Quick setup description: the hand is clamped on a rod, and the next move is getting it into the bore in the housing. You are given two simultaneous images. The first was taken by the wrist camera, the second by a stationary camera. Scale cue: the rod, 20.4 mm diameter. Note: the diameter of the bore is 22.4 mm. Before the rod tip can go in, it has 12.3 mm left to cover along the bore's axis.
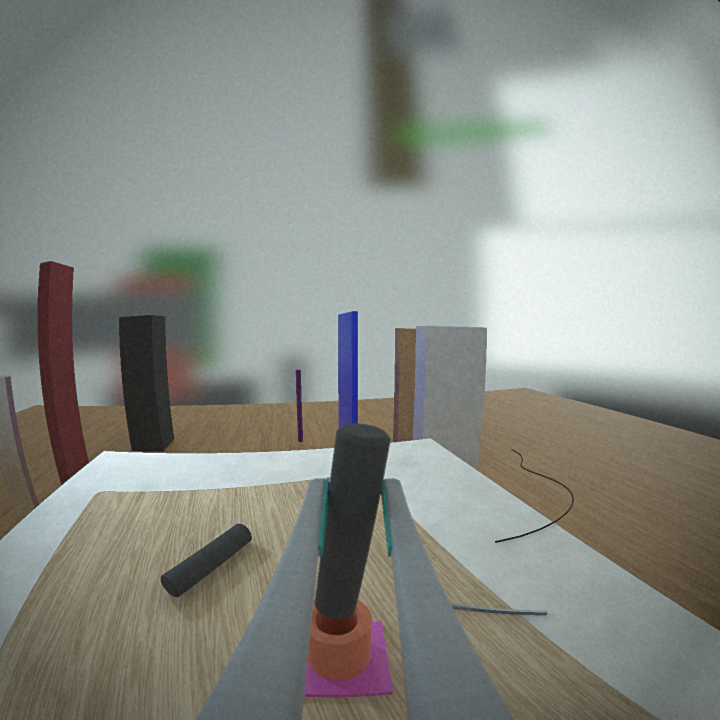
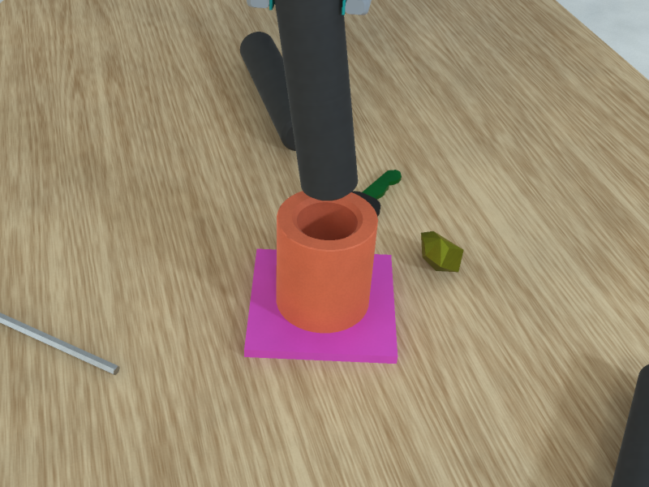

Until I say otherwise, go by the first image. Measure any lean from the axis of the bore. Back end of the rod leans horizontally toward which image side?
Right

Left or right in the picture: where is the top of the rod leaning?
Right

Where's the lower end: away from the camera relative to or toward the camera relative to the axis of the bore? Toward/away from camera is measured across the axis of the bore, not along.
Toward

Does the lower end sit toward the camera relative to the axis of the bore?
Yes
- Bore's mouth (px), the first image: x=336, y=617
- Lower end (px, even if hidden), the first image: x=335, y=606
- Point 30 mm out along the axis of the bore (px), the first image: x=334, y=580
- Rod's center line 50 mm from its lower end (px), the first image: x=348, y=531
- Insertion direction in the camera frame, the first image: [0.00, 0.99, 0.12]
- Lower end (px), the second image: x=329, y=186
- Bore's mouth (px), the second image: x=327, y=217
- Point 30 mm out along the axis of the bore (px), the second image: x=331, y=148
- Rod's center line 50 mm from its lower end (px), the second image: x=315, y=60
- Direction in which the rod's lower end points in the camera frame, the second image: [0.10, 0.76, 0.65]
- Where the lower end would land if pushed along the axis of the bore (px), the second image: x=328, y=213
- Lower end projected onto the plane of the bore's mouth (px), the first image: x=335, y=620

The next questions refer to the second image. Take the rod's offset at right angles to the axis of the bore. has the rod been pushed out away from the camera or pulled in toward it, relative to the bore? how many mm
pushed out away from the camera, 2.1 mm
